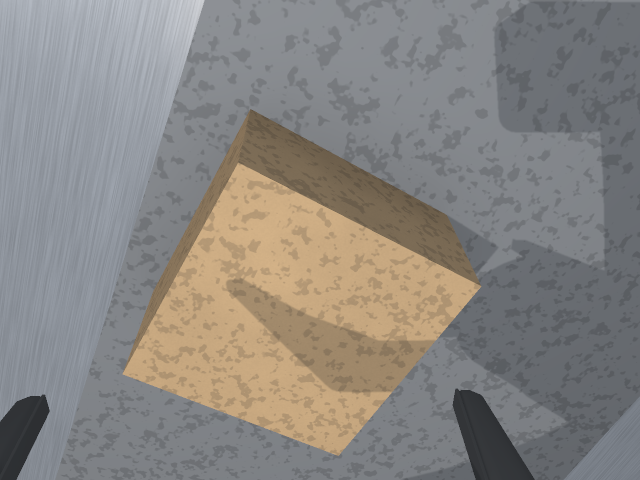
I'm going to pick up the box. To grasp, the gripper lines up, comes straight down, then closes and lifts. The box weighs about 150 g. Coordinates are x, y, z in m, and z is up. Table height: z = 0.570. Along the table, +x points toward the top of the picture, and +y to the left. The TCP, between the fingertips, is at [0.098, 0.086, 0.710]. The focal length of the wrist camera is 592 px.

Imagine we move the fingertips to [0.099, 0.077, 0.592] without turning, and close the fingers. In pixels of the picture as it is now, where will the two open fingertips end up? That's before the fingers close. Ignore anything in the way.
[182, 179] and [409, 178]

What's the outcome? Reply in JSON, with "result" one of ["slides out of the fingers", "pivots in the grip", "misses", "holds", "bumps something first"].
{"result": "slides out of the fingers"}

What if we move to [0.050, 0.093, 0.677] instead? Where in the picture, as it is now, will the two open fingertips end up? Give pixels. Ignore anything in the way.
[100, 441] and [390, 436]

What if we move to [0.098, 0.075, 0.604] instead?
[182, 194] and [418, 193]

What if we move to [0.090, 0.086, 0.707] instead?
[59, 422] and [447, 416]
